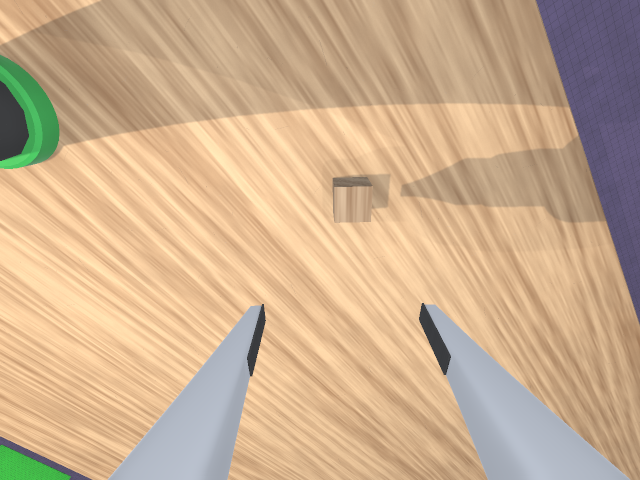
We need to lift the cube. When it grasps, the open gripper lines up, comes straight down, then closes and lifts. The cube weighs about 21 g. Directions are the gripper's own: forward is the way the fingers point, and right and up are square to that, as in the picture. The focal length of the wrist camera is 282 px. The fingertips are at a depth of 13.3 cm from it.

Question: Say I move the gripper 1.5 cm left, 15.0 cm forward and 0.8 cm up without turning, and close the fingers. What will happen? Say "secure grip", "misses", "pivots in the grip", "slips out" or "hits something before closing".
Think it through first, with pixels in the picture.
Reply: Open fingertips: [275, 198] and [353, 197]
Their height above the table: 1.1 cm
Way in: a finger hits the cube at [357, 199].
Answer: hits something before closing

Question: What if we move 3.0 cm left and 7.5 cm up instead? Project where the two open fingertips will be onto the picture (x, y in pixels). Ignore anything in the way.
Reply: [160, 148] and [366, 146]

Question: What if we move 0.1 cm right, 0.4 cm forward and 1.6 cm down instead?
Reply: [270, 330] and [414, 329]

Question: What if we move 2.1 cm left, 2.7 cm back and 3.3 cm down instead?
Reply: [214, 413] and [381, 411]

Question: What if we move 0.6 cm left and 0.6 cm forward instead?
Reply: [254, 304] and [403, 303]
